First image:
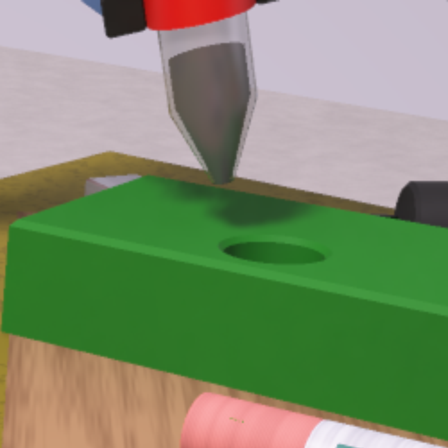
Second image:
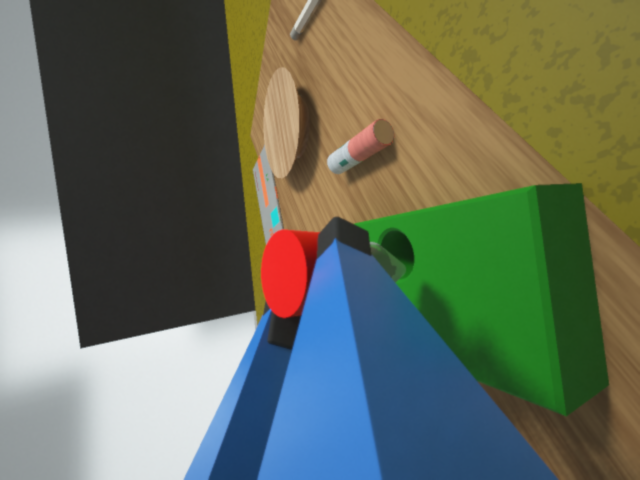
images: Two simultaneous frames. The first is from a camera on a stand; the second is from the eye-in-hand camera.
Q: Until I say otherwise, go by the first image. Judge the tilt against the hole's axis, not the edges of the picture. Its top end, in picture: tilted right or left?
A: left
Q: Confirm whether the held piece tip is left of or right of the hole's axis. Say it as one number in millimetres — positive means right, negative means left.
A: -12.6
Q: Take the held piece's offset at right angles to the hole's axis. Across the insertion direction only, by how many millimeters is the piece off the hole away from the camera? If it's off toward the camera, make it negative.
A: +10.5 mm
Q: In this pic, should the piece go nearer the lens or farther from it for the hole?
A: Nearer
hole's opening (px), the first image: (274, 249)
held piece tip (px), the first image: (223, 181)
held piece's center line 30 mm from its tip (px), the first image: (204, 42)
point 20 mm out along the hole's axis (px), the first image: (287, 155)
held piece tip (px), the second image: (400, 269)
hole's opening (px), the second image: (393, 255)
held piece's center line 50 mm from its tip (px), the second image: (281, 272)
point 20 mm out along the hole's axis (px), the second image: (355, 261)
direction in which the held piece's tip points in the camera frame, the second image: [0.78, 0.04, 0.62]
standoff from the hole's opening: 11.3 mm
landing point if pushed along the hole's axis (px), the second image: (423, 264)
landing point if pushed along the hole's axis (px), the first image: (216, 232)
